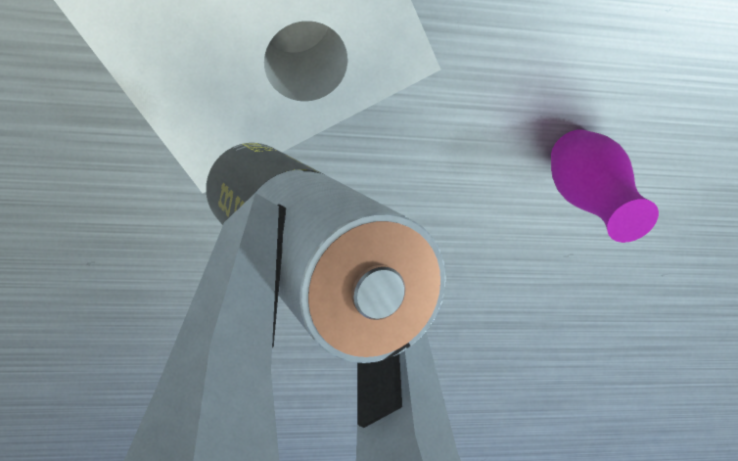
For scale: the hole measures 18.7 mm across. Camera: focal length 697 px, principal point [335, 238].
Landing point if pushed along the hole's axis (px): [246, 124]
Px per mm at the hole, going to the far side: 4.3
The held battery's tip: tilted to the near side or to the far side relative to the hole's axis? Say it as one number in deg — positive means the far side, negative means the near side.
+19
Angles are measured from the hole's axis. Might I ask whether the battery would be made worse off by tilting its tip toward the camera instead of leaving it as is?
No
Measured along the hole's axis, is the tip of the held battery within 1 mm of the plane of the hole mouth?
No
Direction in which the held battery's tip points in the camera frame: [-0.33, -0.25, 0.91]
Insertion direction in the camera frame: [-0.14, -0.59, 0.80]
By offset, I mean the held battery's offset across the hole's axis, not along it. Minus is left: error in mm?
-15.7 mm
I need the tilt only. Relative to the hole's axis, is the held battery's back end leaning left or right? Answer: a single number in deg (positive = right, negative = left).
+14
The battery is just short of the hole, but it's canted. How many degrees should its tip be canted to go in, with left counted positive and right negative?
-14°
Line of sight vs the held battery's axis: 17°
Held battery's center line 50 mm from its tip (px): [333, 255]
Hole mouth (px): [306, 62]
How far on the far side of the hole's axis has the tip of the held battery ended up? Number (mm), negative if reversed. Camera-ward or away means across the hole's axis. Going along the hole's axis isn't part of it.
+12.8
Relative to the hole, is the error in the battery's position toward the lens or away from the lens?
Away from the lens
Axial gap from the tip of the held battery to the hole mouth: 27.6 mm
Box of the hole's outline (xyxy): [264, 21, 347, 101]
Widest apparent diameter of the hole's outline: 84 px
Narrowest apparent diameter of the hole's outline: 79 px
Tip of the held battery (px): [251, 187]
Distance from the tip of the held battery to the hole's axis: 20.2 mm
